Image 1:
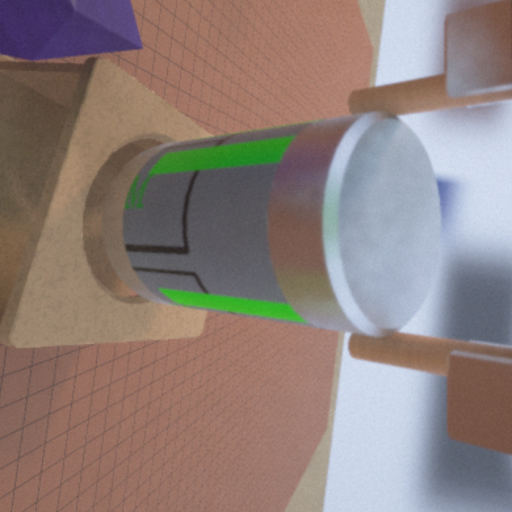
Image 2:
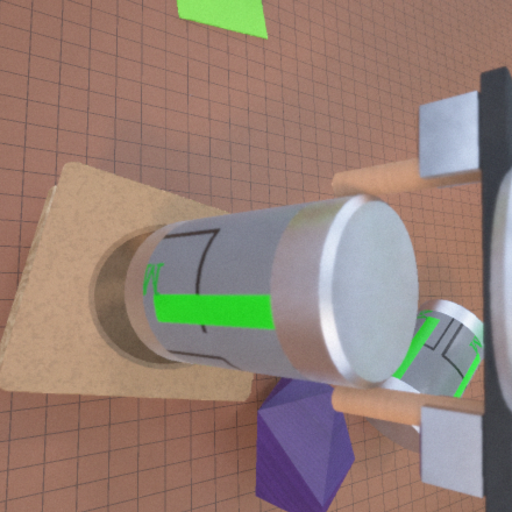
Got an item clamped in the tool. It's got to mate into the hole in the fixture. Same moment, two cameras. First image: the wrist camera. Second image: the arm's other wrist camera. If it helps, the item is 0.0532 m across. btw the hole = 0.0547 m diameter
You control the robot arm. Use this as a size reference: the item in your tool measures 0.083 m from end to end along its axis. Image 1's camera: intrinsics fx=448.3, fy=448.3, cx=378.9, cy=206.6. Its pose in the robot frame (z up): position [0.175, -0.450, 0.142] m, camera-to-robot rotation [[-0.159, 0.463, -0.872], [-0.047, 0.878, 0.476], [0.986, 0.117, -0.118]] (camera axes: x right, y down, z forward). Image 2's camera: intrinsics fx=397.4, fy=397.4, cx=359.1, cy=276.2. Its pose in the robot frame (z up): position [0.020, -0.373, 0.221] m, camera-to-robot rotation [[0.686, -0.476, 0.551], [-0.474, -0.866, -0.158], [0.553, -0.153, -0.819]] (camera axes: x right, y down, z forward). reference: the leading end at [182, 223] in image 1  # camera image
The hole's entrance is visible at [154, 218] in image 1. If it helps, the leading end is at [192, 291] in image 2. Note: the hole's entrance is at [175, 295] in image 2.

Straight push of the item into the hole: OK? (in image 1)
Not yet. Swing the item's tail end 4° down in the image and 20° away from the camera, pivoting on its leading end. Shift the item 0.6 mm up in the image and 2.8 mm away from the camera. Then guide it straight in.
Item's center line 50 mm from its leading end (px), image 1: [295, 223]
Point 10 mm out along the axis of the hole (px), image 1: [180, 221]
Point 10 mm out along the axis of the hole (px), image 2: [182, 292]
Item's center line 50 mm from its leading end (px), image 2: [292, 290]
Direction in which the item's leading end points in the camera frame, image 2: [-0.85, 0.02, 0.52]
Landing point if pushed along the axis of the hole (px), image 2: [182, 294]
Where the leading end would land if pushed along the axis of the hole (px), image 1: [148, 219]
